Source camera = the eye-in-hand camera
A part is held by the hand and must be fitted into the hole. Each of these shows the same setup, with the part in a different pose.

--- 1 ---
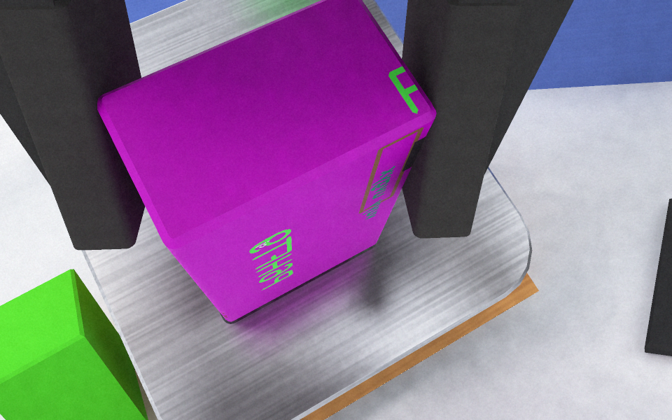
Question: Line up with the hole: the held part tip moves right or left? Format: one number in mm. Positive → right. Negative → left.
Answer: -0.1

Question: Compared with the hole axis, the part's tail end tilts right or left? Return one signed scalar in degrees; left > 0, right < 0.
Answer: -0.4

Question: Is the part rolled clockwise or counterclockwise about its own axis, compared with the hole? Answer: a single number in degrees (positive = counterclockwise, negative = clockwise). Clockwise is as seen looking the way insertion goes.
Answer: 0.0

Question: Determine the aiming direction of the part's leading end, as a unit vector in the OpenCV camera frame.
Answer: [-0.06, 0.32, 0.95]

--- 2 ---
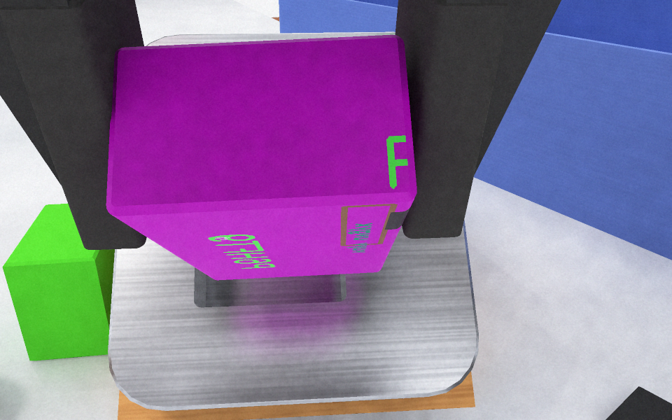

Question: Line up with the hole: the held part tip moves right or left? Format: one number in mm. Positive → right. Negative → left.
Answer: -5.1

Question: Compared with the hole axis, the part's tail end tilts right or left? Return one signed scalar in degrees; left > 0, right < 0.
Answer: 3.4

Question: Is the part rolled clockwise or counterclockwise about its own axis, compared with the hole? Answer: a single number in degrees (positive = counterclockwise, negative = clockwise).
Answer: 0.0

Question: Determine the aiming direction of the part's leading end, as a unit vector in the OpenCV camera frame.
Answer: [0.01, 0.24, 0.97]

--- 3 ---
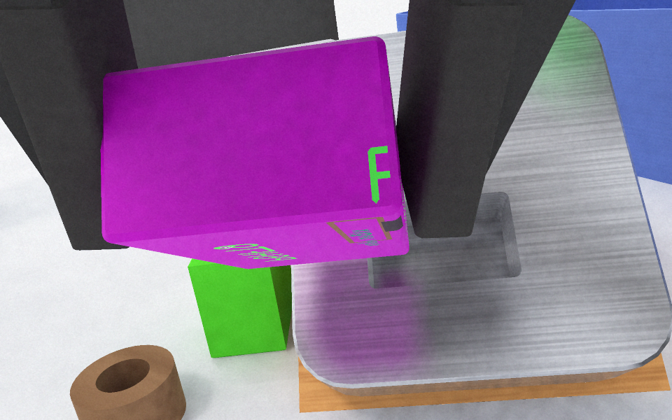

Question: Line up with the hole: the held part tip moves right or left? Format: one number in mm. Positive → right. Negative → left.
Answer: 20.1

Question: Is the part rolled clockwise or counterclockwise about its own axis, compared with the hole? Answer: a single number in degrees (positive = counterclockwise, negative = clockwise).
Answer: 0.0

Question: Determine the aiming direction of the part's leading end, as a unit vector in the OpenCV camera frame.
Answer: [0.14, 0.15, 0.98]

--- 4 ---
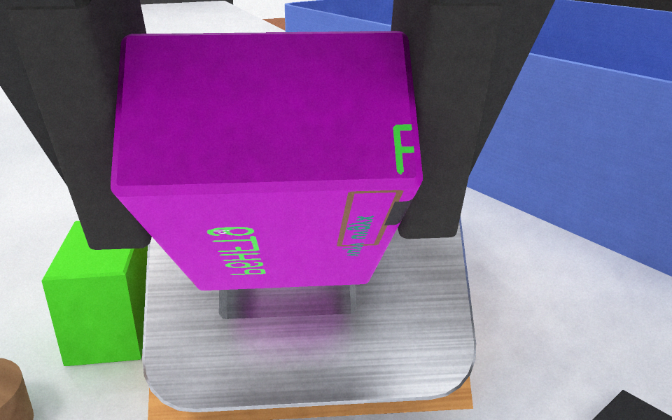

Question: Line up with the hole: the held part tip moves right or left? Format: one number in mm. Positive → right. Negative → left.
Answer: 0.0

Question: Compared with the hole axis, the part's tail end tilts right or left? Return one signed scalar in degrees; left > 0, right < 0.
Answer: 0.0

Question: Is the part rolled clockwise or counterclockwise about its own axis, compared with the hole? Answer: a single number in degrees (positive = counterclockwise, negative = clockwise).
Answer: 0.0

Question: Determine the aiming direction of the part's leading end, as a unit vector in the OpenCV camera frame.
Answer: [-0.05, 0.31, 0.95]

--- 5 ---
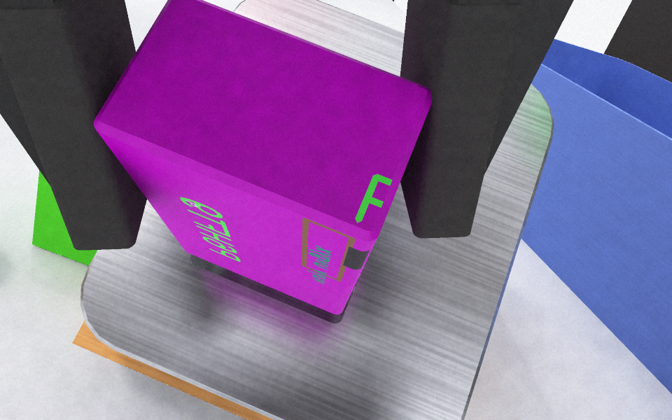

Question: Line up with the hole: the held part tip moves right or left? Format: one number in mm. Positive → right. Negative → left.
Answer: 0.1

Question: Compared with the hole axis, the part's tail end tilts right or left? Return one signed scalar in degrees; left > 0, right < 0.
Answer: -0.2

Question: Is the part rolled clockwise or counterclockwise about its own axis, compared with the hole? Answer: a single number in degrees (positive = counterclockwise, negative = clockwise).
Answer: 0.0

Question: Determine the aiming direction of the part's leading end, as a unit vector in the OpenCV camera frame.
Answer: [-0.06, 0.31, 0.95]

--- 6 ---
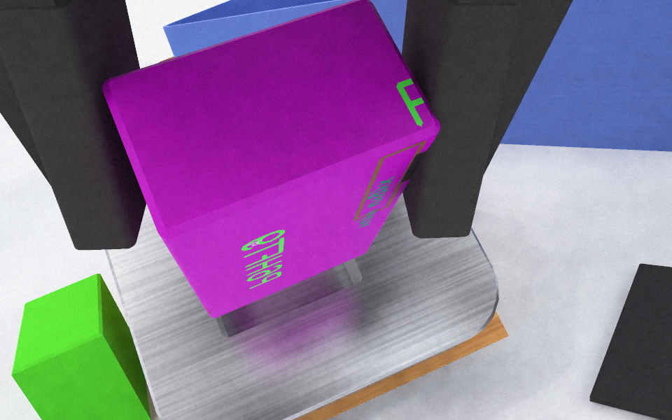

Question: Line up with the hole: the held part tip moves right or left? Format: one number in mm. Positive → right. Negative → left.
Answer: 0.1

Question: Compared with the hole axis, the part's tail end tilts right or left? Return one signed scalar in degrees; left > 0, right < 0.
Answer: -3.8

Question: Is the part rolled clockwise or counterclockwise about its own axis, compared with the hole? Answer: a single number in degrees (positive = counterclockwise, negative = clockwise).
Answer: 1.6

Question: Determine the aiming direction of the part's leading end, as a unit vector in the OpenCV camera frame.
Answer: [-0.11, 0.32, 0.94]
